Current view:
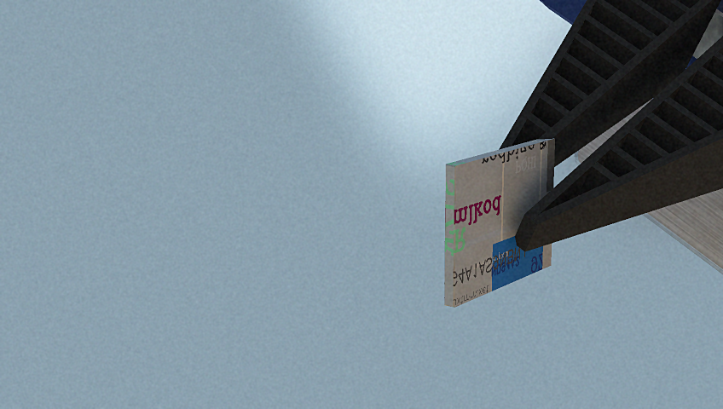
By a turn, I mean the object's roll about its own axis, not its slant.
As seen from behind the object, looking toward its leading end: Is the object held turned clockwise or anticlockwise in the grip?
clockwise
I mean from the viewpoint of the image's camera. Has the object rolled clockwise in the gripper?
no
